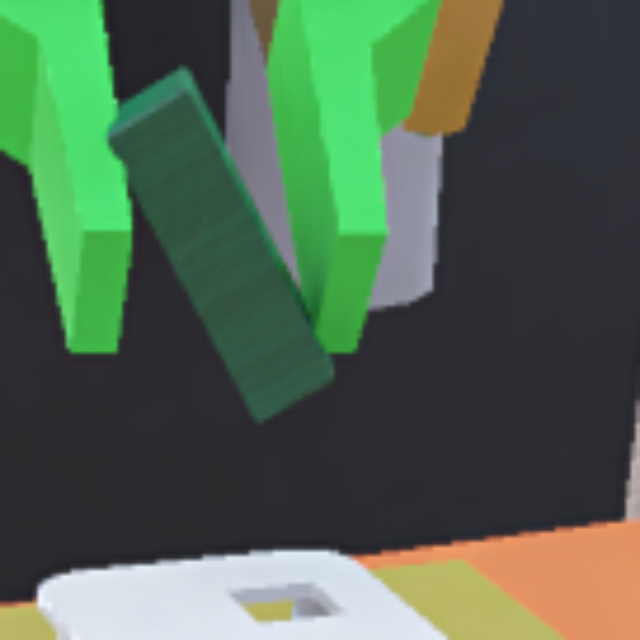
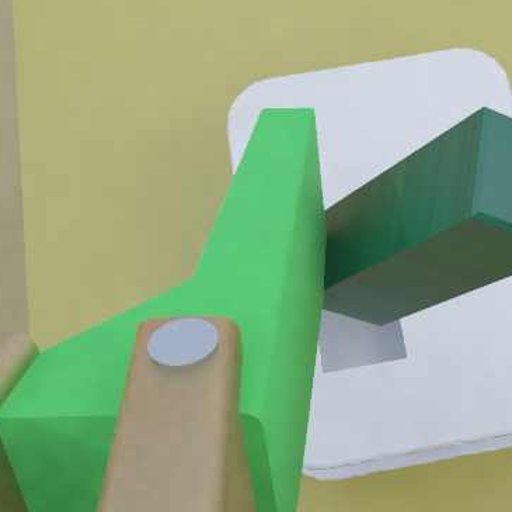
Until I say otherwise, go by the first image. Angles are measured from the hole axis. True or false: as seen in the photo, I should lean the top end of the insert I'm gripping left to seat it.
False
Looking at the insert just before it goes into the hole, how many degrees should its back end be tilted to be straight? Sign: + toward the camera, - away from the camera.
-5°
